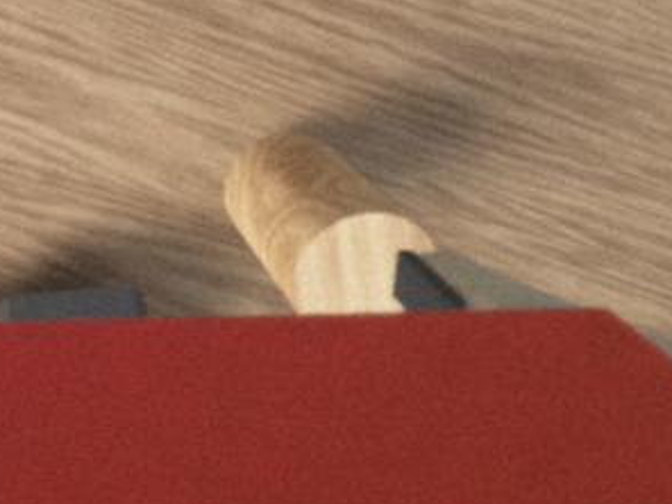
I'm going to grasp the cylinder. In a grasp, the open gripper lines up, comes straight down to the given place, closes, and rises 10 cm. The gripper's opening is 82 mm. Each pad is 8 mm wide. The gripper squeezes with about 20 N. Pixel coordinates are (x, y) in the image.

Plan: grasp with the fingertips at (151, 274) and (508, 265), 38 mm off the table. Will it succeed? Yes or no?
Yes
